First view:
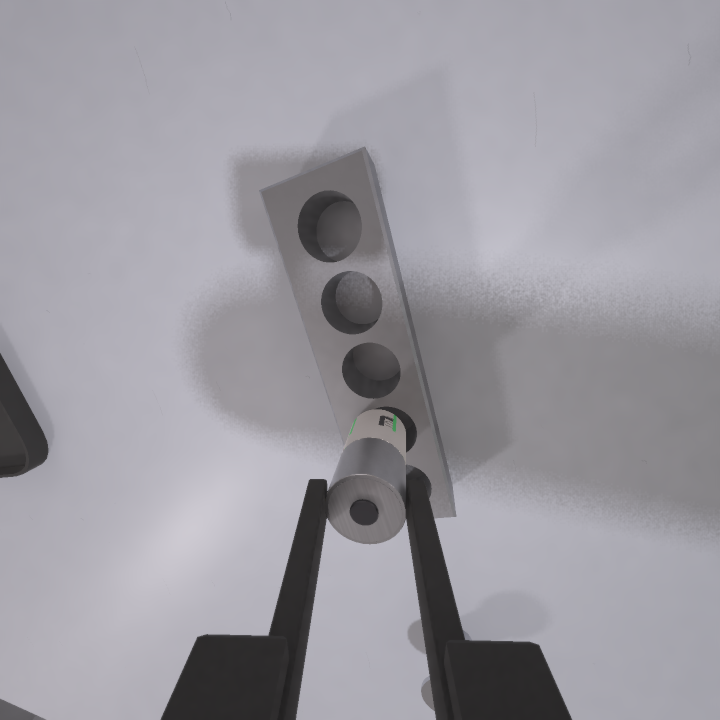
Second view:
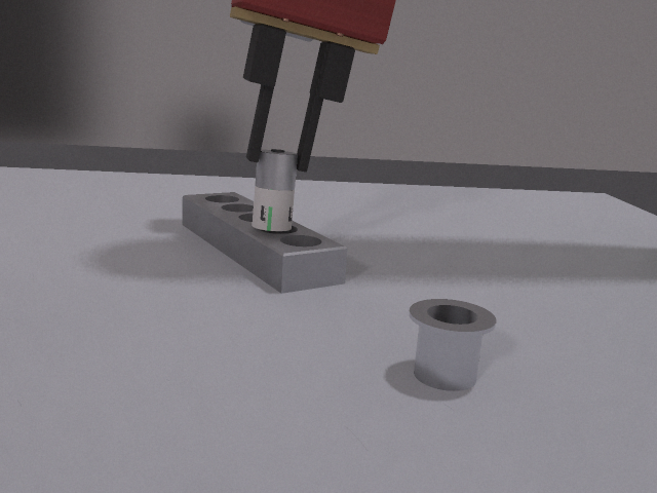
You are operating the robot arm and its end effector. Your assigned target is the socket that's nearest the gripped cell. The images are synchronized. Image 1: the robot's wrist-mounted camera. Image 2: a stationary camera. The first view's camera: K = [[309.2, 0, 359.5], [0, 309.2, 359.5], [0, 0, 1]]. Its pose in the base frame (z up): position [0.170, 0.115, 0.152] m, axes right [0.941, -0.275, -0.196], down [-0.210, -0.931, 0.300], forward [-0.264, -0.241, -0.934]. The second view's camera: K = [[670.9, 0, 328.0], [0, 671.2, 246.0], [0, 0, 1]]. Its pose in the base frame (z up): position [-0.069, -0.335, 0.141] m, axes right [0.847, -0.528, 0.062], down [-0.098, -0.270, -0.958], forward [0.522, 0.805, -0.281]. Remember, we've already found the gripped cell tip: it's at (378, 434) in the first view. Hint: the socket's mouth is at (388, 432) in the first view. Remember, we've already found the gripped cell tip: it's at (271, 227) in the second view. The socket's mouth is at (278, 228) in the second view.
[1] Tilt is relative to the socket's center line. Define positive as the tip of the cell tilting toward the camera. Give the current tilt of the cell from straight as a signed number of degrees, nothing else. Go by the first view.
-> -4
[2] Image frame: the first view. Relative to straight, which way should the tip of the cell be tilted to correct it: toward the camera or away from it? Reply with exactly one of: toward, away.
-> toward
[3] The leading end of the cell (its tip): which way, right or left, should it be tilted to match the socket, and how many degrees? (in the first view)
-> Right, 2°
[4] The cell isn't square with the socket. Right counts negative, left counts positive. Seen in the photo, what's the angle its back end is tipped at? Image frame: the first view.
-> -2°
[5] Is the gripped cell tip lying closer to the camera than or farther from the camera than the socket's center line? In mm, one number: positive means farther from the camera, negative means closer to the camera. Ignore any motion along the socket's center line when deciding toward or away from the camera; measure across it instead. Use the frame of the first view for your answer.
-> +2.0
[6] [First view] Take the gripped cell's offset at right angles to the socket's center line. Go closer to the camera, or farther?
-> Closer.
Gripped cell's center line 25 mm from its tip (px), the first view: (372, 465)
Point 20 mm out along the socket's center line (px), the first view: (382, 457)
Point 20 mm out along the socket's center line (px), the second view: (279, 199)
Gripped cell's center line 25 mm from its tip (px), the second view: (274, 190)
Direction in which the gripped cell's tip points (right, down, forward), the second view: [-0.10, 0.97, 0.21]
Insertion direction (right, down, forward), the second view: [-0.06, 0.96, 0.28]
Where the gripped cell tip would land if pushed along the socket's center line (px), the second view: (271, 229)
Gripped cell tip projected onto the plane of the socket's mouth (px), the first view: (378, 433)
